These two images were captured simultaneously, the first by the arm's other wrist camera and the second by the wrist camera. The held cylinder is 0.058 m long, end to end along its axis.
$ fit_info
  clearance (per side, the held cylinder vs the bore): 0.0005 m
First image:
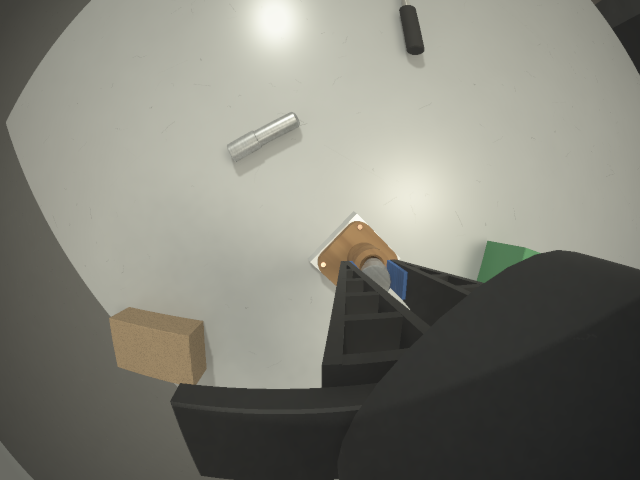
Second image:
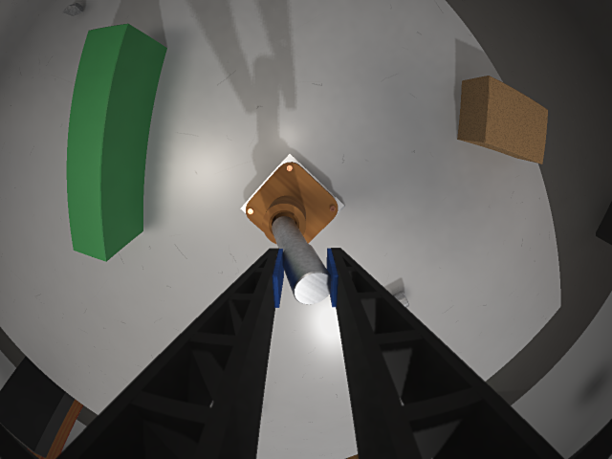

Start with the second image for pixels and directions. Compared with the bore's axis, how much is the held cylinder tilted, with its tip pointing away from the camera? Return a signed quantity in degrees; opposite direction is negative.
-3
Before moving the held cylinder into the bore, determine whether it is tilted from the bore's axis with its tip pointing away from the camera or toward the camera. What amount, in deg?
toward, 3°
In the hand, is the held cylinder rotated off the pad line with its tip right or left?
left
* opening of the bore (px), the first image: (372, 267)
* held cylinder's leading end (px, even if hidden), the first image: (373, 267)
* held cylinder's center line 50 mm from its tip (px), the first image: (374, 279)
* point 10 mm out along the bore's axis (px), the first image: (376, 271)
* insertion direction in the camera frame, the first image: [-0.09, -0.16, 0.98]
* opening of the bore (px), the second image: (284, 225)
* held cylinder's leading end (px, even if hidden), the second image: (283, 225)
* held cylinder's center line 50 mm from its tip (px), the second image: (308, 277)
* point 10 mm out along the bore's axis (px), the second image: (282, 230)
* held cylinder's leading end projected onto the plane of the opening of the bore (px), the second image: (283, 225)
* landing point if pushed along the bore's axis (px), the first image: (372, 267)
